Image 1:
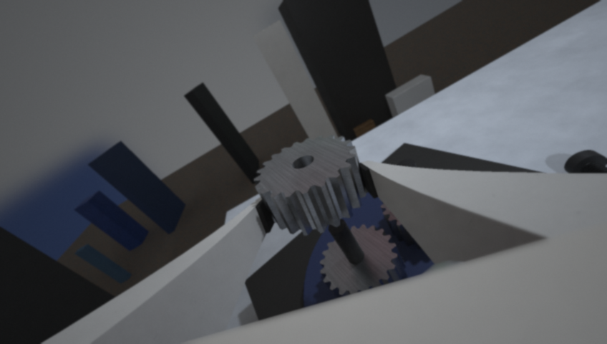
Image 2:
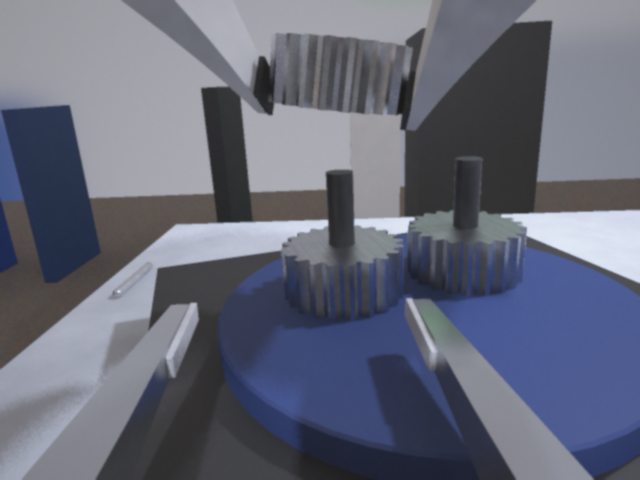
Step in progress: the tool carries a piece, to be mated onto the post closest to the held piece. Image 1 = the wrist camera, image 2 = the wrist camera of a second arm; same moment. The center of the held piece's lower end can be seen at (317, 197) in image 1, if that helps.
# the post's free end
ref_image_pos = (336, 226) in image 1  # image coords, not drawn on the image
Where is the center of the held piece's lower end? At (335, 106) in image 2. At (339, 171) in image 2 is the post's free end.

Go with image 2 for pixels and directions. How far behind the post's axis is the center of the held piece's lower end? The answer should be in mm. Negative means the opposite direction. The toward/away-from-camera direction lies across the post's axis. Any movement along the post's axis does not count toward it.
-1.4

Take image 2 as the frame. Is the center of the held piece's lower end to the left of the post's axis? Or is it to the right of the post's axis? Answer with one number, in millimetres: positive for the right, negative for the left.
-0.6

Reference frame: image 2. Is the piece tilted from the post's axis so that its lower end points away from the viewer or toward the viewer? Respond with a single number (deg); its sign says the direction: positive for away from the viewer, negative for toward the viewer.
1

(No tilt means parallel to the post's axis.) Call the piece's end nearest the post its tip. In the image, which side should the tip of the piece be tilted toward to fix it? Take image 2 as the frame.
Right

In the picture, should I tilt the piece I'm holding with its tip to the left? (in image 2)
No
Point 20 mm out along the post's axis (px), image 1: (322, 203)
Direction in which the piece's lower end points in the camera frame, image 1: [0.33, 0.80, 0.50]
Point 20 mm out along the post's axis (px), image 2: (337, 122)
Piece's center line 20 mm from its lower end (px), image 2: (341, 53)
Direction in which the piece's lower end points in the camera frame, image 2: [-0.09, 0.94, 0.32]
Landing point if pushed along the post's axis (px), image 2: (337, 172)
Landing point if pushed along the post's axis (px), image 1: (336, 228)

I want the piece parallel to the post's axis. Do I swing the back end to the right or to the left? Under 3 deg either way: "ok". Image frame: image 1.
Left

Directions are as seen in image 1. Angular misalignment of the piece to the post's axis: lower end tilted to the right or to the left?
Left
